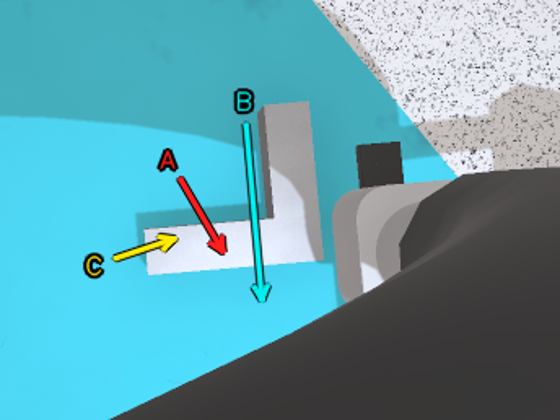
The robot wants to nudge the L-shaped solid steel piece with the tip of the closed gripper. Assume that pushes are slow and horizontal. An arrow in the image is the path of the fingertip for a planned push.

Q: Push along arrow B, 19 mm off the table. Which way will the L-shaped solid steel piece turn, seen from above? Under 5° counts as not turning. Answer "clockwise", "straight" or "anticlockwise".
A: straight
